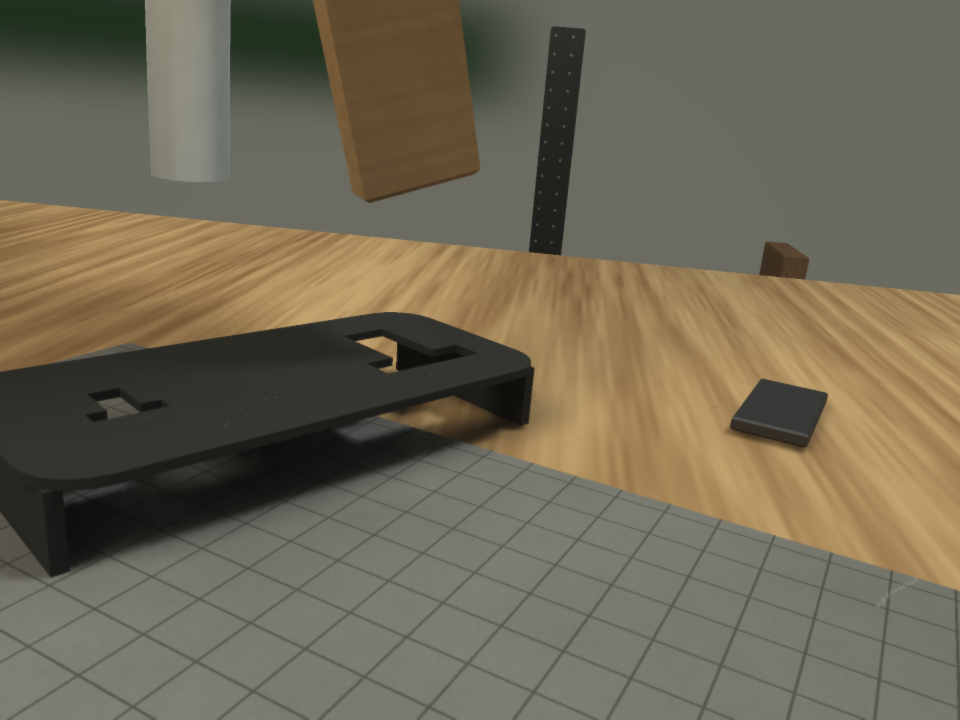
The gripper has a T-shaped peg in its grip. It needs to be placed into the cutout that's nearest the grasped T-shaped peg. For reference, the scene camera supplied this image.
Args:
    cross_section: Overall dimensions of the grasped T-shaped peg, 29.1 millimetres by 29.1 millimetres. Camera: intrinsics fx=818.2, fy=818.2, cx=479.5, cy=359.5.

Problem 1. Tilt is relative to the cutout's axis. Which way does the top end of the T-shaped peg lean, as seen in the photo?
Left
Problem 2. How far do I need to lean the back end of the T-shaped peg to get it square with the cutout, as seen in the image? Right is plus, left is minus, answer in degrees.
13°
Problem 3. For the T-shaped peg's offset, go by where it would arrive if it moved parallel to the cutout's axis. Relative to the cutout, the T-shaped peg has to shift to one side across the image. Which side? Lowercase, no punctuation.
right
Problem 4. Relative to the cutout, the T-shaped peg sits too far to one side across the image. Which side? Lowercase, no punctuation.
left
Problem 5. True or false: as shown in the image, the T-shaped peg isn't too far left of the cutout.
False
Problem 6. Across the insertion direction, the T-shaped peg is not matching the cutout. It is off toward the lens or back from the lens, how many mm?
Back from the lens, 1.8 mm.
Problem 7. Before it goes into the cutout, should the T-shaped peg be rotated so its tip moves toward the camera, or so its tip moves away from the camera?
It should be rotated so its tip moves toward the camera.
